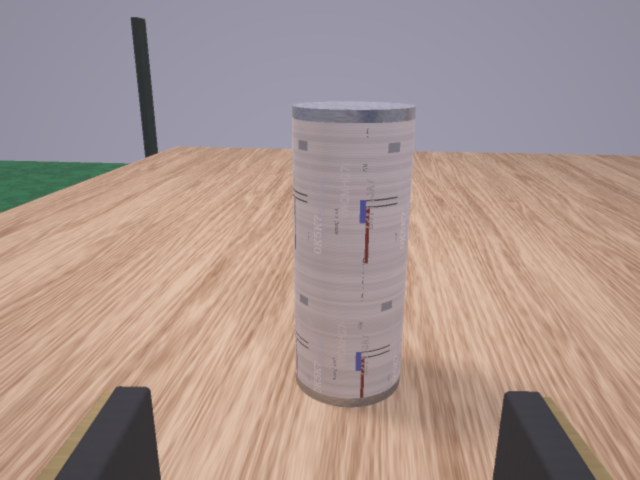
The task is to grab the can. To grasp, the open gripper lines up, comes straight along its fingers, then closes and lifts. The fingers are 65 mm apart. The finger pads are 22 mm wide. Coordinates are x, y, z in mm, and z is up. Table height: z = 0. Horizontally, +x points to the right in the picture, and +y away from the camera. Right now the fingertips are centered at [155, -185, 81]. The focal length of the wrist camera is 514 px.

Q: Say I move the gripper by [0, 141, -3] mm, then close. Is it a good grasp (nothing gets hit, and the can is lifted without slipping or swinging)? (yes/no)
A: no

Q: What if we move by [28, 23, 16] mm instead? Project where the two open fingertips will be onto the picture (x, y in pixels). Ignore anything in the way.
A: [304, 312] and [593, 315]
